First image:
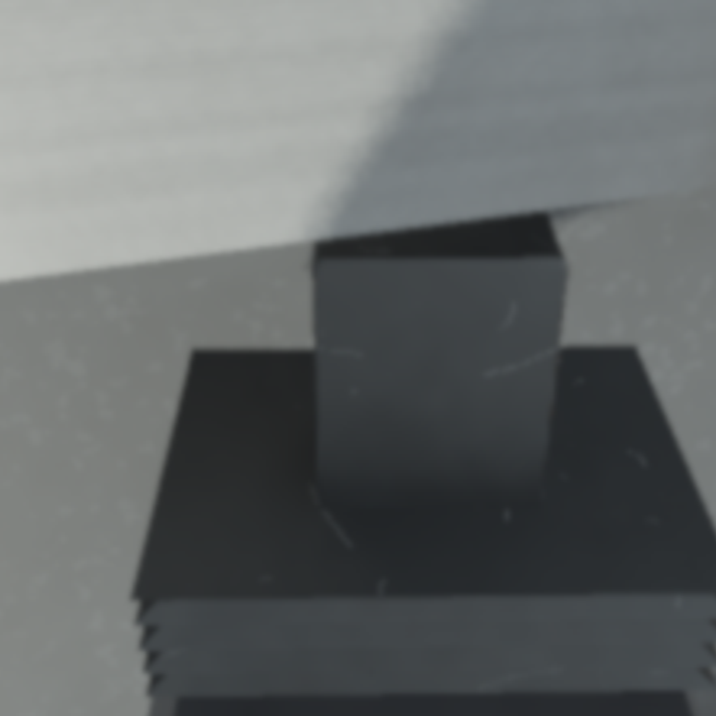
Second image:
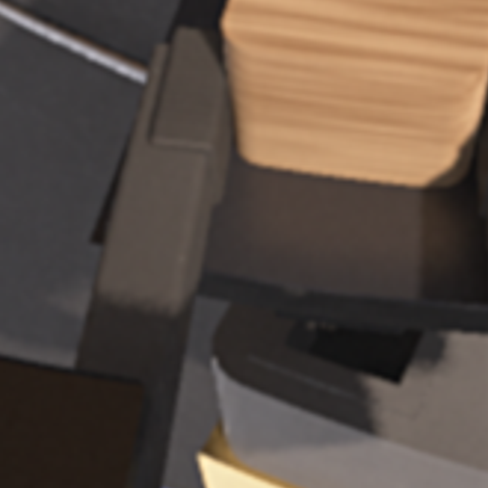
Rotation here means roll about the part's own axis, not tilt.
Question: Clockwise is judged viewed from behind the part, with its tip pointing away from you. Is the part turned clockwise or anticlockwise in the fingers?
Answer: clockwise
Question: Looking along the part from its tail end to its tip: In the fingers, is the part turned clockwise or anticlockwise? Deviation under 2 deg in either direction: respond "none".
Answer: clockwise
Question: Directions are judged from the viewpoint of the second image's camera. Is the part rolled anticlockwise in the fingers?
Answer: no
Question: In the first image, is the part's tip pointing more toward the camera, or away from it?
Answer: toward
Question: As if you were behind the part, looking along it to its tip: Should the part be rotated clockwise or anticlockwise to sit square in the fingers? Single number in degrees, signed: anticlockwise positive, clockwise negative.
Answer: 5
